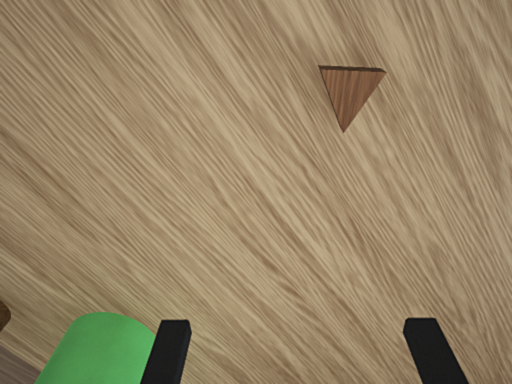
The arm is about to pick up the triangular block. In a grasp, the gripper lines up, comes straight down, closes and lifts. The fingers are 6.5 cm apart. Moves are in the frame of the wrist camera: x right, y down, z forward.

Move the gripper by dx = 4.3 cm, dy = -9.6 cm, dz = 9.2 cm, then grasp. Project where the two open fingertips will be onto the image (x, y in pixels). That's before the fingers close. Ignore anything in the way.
(295, 99) and (410, 94)

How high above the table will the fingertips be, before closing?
1.7 cm

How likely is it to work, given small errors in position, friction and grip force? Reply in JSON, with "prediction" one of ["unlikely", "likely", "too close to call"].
{"prediction": "unlikely"}
